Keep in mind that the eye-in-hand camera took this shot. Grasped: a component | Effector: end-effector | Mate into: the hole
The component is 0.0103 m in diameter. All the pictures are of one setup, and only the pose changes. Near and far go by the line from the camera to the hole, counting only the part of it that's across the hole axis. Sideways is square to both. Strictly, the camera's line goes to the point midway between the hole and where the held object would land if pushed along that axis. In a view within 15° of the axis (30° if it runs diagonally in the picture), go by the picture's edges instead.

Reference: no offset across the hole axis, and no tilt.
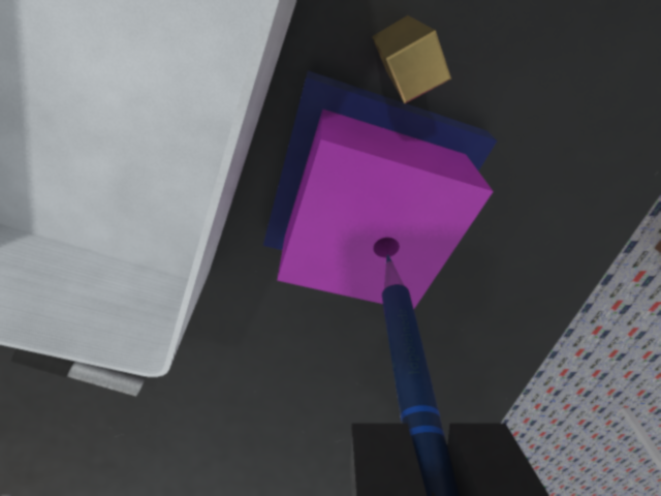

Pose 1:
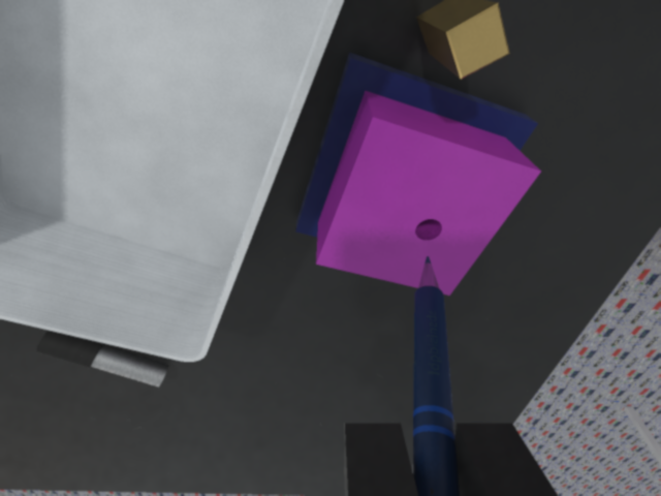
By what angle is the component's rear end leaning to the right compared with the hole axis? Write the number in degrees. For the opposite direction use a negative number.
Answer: -10.3

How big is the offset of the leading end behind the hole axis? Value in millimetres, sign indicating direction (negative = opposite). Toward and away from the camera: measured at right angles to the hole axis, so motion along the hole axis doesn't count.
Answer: 5.0

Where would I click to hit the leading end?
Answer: (427, 256)

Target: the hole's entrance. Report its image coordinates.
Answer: (428, 229)

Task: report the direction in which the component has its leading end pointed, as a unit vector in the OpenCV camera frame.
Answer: [0.19, -0.58, 0.79]

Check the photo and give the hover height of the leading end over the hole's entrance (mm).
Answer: 10.5 mm

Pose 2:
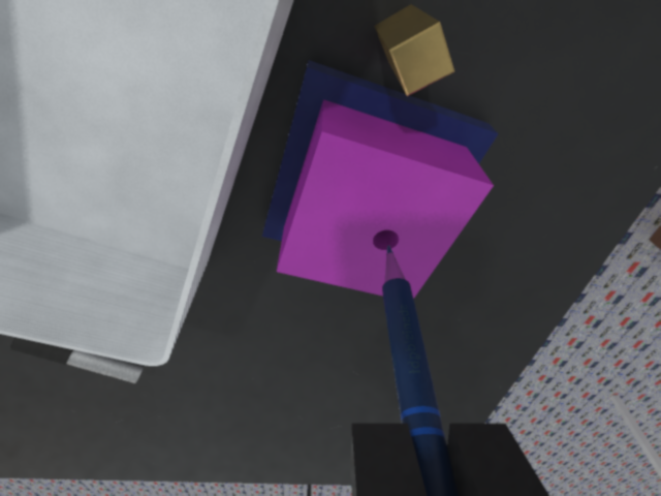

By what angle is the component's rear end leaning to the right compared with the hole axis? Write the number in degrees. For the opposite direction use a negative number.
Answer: -0.4

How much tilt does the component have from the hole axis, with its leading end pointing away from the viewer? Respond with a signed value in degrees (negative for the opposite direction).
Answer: -2.2

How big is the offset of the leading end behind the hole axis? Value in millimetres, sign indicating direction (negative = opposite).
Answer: -3.0

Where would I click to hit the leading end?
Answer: (388, 246)

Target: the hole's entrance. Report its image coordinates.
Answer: (385, 240)

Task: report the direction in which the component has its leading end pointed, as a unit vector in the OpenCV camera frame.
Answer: [0.00, -0.65, 0.76]

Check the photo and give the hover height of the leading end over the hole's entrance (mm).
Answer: 7.5 mm

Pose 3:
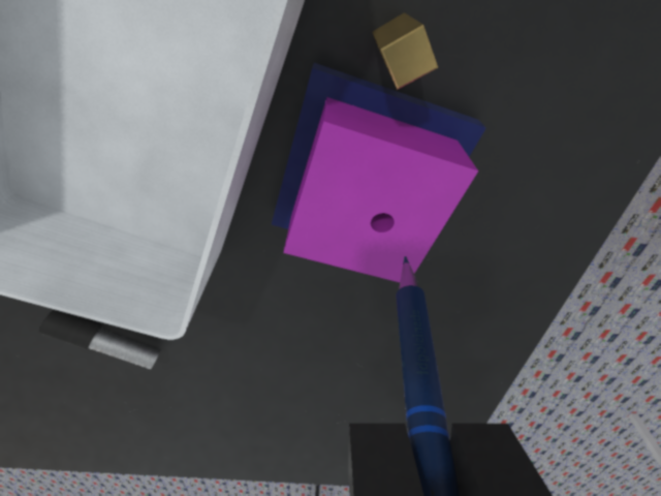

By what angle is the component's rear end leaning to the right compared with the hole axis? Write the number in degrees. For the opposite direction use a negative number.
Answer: -3.3

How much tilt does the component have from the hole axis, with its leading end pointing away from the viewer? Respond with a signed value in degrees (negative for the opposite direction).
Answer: 1.2

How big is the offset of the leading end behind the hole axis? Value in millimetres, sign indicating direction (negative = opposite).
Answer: 1.9

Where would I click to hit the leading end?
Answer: (405, 256)

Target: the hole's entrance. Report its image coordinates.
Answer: (382, 222)

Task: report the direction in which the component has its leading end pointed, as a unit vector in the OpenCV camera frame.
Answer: [0.09, -0.58, 0.81]

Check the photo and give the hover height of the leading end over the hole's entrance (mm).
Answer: 24.6 mm

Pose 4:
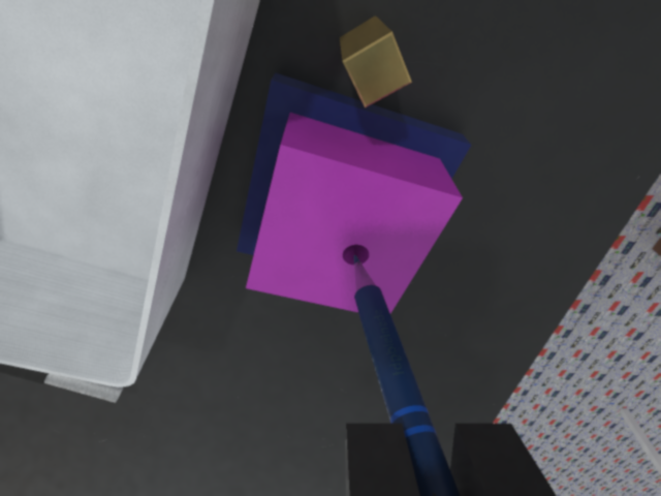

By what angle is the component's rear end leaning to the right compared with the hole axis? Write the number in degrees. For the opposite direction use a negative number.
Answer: 9.4

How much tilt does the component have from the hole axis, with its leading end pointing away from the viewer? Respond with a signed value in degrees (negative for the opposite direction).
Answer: -1.4

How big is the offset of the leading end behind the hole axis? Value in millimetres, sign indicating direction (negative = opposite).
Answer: -0.2

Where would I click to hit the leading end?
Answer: (354, 256)

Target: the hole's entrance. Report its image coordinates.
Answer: (355, 255)

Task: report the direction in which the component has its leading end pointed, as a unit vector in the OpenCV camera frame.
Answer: [-0.17, -0.59, 0.79]

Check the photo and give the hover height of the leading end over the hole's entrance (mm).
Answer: 0.9 mm
